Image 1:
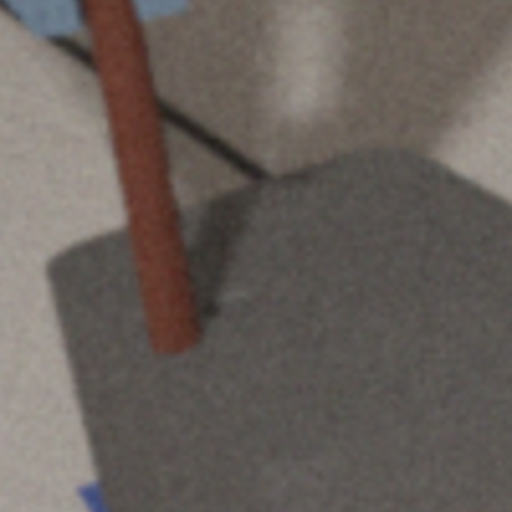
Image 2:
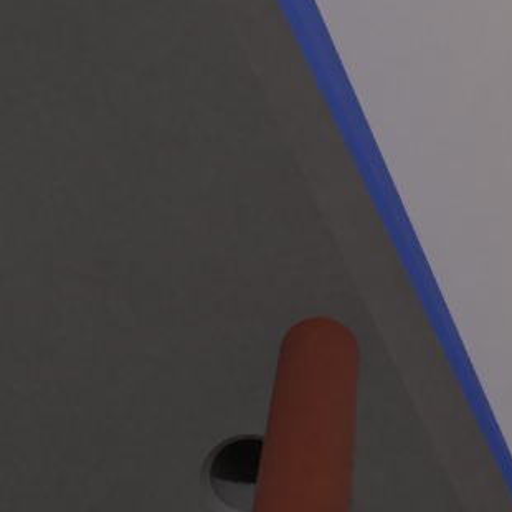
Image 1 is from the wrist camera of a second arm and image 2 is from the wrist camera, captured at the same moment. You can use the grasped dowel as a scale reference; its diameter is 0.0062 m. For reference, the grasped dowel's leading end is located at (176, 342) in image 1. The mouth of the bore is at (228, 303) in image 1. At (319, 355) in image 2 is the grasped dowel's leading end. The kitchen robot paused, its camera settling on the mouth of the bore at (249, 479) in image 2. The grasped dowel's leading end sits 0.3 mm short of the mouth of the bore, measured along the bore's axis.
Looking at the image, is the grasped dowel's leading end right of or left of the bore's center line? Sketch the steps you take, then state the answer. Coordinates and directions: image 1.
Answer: Tip at (176, 342), bore at (228, 303)
Gap along the axis ≈ 0.3 mm
Pushed straight in, it lands at (177, 345)
Its miss has a component of 59.3 px left
Scale that way ≈ 8.36 px/mm
Offset = 59.3 / 8.36 = 7.1 mm
Final answer: Left
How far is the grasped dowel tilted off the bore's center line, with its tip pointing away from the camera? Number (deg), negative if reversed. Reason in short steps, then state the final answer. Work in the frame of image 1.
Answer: Tip at (176, 342)
30 mm back along its center line: (131, 108)
If it were straight, that would be at (121, 107)
The difference has a component of 3.0 px closer to the camera
At about 2.43 px/mm, that's 3.0 / 2.43 = 1.2 mm
Its back end leans asin(1.2 / 30) = 2° that way, so its tip points farther from the camera
Final answer: 2
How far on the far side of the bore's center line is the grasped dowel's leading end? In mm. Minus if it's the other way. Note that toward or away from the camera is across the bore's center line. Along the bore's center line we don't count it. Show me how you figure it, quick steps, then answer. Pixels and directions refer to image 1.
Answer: Image 1: tip at (176, 342), bore at (228, 303)
Image 2: tip at (319, 355), bore at (249, 479)
Let g be the gap along the axis, d the offset away from image 1's camera, and s the offset to the right in image 1
s ≈ -7.1 mm
In image 1 it looks -3.1 mm out along the axis: 0.93 g + 0.35 d = -3.1
In image 2 it looks -9.7 mm out along the axis: 0.45 g + 0.87 d + 0.21 s = -9.7
Solving: g = 0.3 mm, d = -9.6 mm
Final answer: -9.6
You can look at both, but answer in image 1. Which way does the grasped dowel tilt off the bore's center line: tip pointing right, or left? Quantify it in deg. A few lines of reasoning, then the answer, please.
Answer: Tip at (176, 342)
30 mm back along its center line: (131, 108)
If it were straight, that would be at (121, 107)
The difference has a component of 9.9 px right
At about 8.76 px/mm, that's 9.9 / 8.76 = 1.1 mm
Its back end leans asin(1.1 / 30) = 2° that way, so its tip points left
Final answer: 2° left
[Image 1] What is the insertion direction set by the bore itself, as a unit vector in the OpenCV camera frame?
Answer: [0.17, 0.94, 0.29]
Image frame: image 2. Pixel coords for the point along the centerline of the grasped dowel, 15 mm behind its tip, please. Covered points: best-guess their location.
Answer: (310, 434)
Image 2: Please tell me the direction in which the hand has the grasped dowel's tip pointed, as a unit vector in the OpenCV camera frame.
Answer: [0.04, -0.23, 0.97]
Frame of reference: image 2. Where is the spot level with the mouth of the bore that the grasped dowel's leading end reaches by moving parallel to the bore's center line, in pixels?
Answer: (319, 353)
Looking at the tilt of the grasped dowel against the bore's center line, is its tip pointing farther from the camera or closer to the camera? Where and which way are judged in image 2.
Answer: Farther
